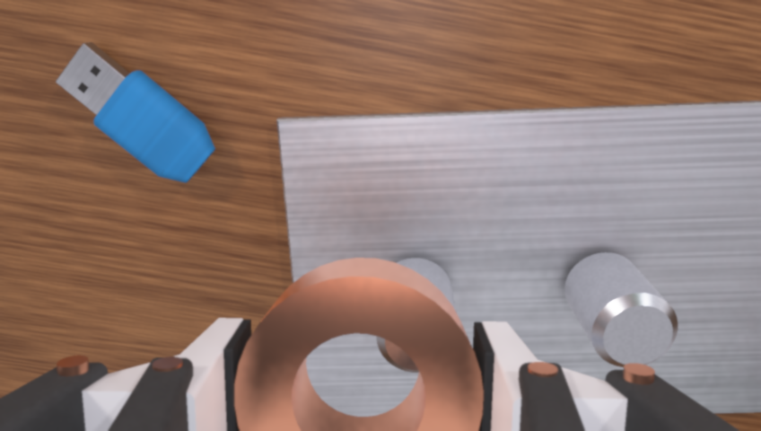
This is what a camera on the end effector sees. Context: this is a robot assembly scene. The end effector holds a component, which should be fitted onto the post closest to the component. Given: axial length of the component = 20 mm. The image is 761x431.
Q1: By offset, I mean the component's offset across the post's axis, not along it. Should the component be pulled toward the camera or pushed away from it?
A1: pulled

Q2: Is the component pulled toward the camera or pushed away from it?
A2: pushed

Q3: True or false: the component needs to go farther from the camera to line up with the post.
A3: False

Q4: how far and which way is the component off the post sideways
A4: 12.3 mm left

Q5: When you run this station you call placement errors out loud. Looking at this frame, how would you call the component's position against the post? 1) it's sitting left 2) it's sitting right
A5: 1

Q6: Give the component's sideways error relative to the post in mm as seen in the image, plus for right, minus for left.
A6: -12.3 mm

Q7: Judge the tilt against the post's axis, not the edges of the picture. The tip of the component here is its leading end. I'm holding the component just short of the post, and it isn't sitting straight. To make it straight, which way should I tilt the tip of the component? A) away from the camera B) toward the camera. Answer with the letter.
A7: B

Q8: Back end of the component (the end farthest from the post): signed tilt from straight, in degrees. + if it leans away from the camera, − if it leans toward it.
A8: -14°
